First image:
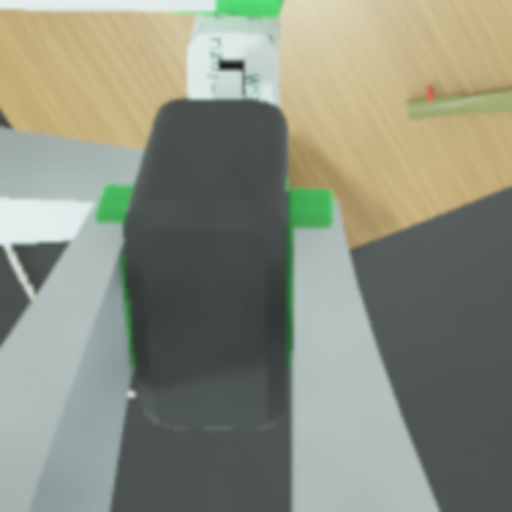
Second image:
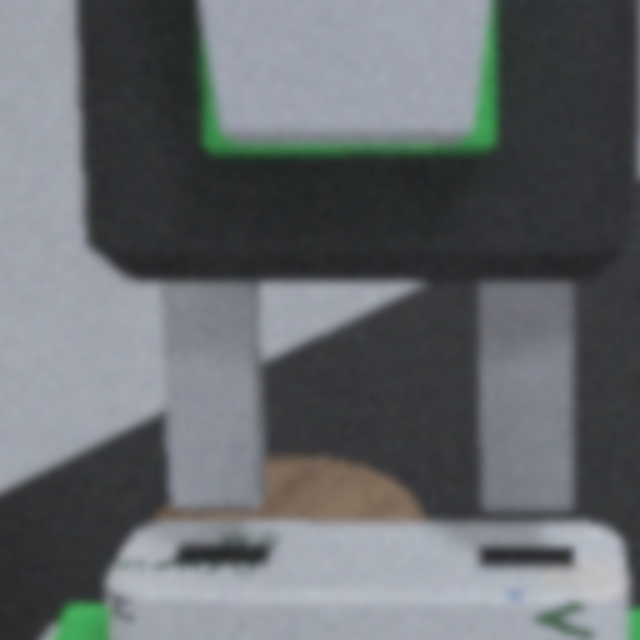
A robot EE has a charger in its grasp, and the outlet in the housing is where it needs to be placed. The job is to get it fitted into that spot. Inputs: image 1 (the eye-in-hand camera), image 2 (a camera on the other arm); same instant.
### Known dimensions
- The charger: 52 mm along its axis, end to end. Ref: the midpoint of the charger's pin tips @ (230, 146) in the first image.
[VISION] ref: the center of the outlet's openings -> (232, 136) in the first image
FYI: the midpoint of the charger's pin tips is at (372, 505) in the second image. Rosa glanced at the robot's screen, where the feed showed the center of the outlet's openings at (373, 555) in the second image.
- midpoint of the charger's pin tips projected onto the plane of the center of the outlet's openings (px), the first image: (232, 136)

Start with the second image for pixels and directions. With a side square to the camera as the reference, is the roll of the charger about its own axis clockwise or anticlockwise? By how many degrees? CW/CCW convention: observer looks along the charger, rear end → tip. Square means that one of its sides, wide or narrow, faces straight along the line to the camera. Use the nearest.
5 degrees clockwise
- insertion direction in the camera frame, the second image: [0.00, 0.97, 0.24]
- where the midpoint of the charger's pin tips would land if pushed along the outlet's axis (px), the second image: (373, 555)
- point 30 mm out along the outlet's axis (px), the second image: (364, 144)
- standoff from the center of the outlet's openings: 3.9 mm
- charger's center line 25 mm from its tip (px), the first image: (220, 224)

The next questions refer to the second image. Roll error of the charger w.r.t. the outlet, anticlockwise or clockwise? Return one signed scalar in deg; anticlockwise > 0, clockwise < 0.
0
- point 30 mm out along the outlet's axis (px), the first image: (220, 228)
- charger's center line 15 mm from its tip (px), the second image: (367, 302)
